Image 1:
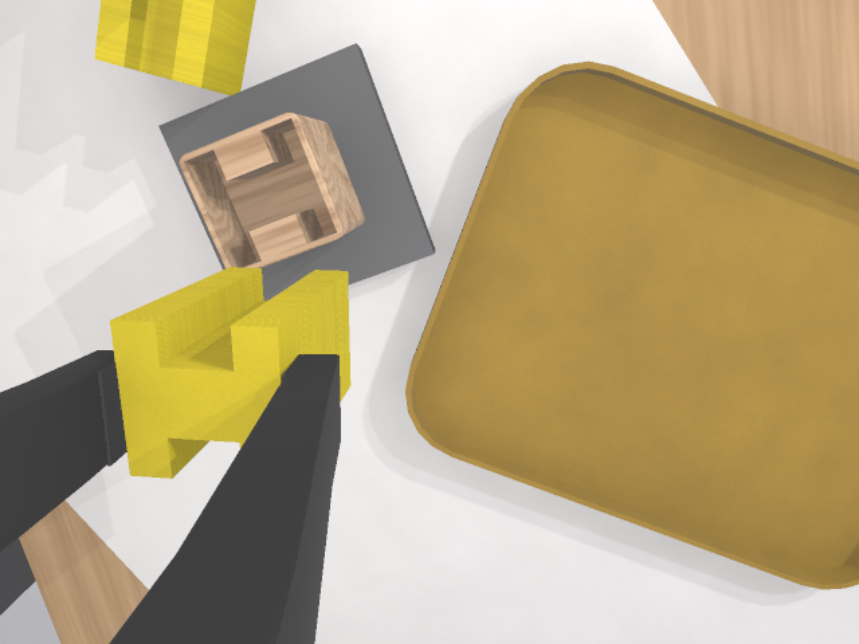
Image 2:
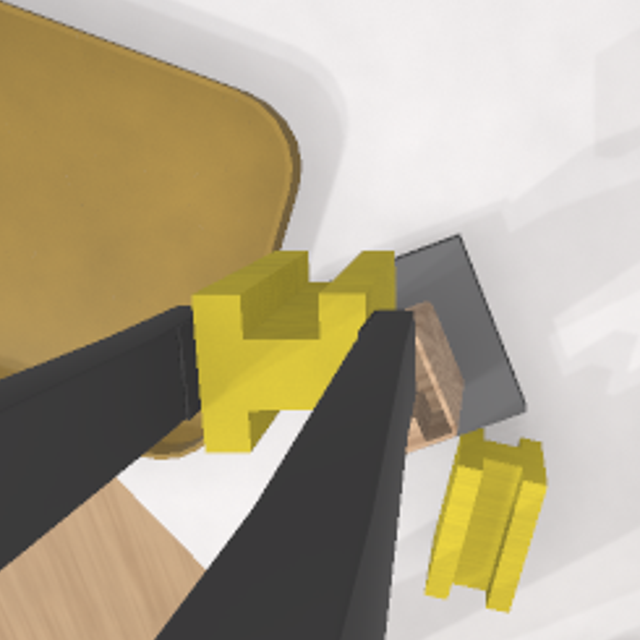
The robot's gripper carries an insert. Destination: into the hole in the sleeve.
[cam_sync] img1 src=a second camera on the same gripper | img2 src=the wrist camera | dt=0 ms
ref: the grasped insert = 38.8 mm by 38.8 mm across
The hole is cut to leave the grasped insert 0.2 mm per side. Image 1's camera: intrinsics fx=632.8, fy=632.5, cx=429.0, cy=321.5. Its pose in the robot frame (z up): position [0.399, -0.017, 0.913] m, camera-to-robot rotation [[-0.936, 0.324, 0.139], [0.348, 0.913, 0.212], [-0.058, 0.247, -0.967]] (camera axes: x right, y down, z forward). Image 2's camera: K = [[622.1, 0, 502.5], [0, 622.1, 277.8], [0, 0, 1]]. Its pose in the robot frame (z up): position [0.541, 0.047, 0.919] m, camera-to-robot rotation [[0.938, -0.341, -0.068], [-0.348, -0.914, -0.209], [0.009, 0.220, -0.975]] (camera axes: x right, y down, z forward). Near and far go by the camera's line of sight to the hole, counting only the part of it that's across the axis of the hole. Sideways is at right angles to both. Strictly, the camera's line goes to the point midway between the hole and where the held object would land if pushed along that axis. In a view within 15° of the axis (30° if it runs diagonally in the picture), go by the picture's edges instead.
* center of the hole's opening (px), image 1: [261, 197]
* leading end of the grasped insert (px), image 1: [291, 327]
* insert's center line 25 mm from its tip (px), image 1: [263, 351]
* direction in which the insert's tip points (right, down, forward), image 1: [0.11, -0.27, 0.96]
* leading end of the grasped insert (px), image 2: [337, 308]
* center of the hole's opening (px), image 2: [384, 404]
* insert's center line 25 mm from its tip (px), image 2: [321, 328]
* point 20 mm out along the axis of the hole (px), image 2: [374, 428]
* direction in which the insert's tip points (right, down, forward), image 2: [-0.07, -0.20, 0.98]
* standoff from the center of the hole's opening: 14 mm
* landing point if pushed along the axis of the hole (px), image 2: [347, 297]
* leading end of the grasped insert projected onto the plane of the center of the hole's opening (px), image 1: [301, 317]
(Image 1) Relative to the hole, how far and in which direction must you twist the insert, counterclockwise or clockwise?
Twist it 21° counterclockwise.
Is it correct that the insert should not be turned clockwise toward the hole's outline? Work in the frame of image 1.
Yes
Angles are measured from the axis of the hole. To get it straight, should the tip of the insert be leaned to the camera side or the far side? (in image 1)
Lean it 3° to the far side.
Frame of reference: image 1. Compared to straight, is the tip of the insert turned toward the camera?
Yes
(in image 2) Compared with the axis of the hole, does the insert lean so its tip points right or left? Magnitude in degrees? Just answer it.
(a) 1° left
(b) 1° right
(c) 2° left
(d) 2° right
c
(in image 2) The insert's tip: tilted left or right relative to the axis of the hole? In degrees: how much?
left, 2°
